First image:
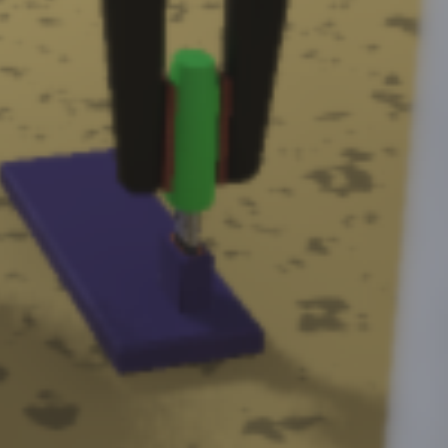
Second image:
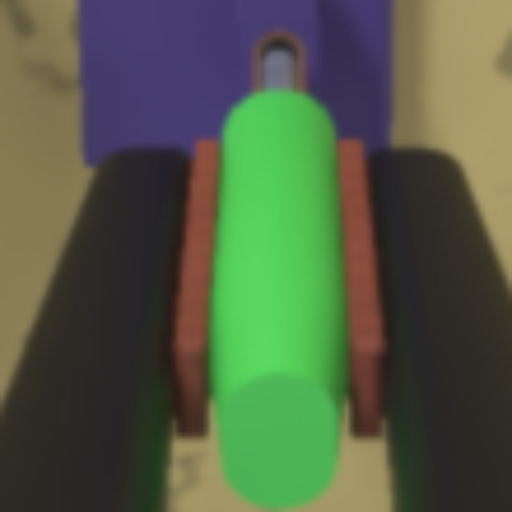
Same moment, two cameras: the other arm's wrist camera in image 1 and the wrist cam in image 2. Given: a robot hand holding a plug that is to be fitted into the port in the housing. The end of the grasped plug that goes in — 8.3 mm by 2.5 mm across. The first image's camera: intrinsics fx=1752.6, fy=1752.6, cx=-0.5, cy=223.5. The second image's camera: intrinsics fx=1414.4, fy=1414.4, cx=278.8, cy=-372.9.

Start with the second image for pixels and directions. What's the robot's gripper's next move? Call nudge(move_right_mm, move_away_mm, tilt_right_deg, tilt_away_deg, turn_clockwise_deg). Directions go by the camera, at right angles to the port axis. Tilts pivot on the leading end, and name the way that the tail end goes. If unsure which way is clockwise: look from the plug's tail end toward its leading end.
nudge(0.0, 0.0, 0, 0, 0)
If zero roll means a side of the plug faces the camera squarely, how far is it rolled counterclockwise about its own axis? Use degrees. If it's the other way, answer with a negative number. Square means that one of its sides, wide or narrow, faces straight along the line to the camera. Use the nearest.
0
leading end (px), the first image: (186, 236)
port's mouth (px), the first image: (186, 244)
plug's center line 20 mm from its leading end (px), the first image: (190, 130)
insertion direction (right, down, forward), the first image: [0.01, 0.89, 0.45]
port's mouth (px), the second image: (279, 89)
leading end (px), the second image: (279, 100)
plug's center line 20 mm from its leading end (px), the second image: (279, 277)
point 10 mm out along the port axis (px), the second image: (279, 166)
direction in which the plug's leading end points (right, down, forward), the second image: [0.00, -0.21, 0.98]
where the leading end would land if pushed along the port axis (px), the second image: (279, 89)
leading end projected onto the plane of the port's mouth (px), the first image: (186, 244)
